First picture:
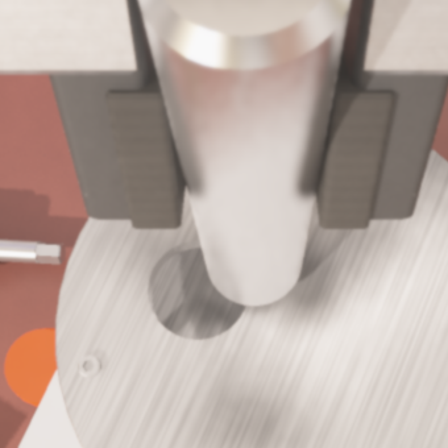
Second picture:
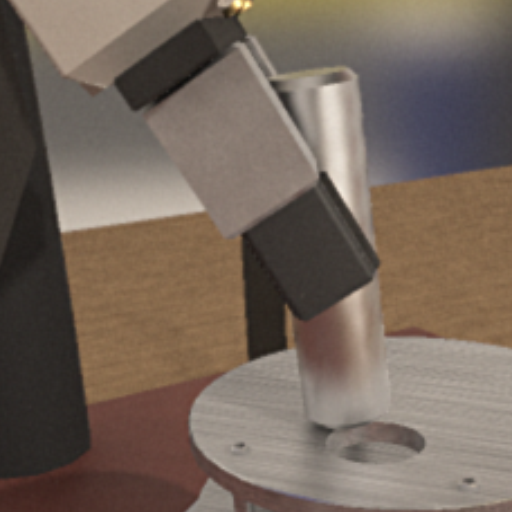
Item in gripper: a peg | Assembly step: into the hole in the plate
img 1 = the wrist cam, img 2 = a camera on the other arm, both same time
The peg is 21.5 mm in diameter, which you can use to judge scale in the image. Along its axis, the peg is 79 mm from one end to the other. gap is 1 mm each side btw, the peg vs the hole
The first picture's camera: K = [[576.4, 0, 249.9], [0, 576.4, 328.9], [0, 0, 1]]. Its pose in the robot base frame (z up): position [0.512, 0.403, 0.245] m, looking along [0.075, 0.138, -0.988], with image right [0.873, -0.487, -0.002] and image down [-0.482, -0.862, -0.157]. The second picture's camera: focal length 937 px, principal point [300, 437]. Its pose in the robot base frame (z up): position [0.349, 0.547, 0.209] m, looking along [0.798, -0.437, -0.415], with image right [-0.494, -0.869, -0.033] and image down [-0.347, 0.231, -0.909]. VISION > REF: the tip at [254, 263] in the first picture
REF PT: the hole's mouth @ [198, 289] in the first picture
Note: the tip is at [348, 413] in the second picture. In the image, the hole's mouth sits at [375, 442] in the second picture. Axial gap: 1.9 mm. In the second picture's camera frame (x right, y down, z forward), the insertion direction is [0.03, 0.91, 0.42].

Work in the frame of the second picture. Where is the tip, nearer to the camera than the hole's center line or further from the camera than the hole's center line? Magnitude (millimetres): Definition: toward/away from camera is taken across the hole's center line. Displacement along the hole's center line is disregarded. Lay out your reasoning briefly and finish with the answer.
The second picture: tip at [348, 413], hole at [375, 442]
The first picture: tip at [254, 263], hole at [198, 289]
Let g be the gap along the axis, d the offset away from the second picture's camera, and s the offset to the right in the second picture
s ≈ -6.5 mm
In the second picture it looks 7.0 mm out along the axis: 0.91 g + 0.42 d + 0.01 s = 7.0
In the first picture it looks 14.0 mm across the axis (right is positive): 0.9 d - 0.44 s = 14.0
Solving: g = 2.1 mm, d = 12.4 mm
So: further, 12.4 mm

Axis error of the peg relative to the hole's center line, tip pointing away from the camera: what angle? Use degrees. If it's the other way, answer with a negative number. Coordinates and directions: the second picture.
1

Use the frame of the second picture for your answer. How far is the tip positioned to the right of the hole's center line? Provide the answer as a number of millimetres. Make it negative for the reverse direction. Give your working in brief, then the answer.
Tip at [348, 413], hole at [375, 442]
Gap along the axis ≈ 1.9 mm
Pushed straight in, it lands at [348, 421]
Its miss has a component of 26.8 px to the left
Scale that way ≈ 4.13 px/mm
Offset = 26.8 / 4.13 = 6.5 mm
So: -6.5

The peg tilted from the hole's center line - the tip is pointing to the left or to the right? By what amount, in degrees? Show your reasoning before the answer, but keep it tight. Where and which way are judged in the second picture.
Tip at [348, 413]
50 mm back along its center line: [323, 212]
If it were straight, that would be at [346, 209]
The difference has a component of 22.2 px to the left
At about 4.43 px/mm, that's 22.2 / 4.43 = 5.0 mm
Its rear end leans asin(5.0 / 50) = 6° that way, so its tip points to the right
So: right, 6°
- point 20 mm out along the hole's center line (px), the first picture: [189, 266]
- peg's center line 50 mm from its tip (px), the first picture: [250, 137]
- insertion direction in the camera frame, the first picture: [0.00, 0.16, 0.99]
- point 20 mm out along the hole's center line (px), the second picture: [375, 361]
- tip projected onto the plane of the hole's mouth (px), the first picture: [254, 265]
